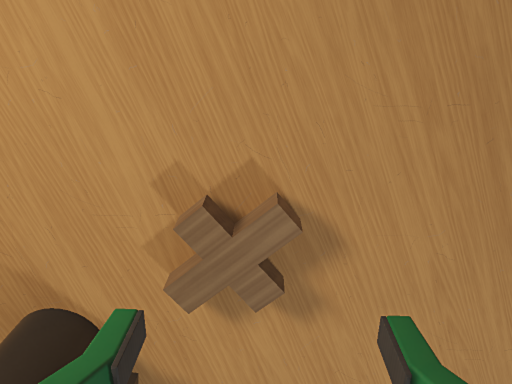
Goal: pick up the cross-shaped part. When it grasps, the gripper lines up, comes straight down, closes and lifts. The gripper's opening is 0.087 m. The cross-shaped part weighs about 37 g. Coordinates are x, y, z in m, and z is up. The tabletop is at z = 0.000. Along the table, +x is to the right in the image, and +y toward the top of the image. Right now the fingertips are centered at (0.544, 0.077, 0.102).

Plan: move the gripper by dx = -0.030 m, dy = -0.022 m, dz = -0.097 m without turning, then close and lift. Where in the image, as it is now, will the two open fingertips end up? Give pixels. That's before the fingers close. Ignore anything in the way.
(146, 249) and (284, 252)

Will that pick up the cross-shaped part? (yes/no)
yes
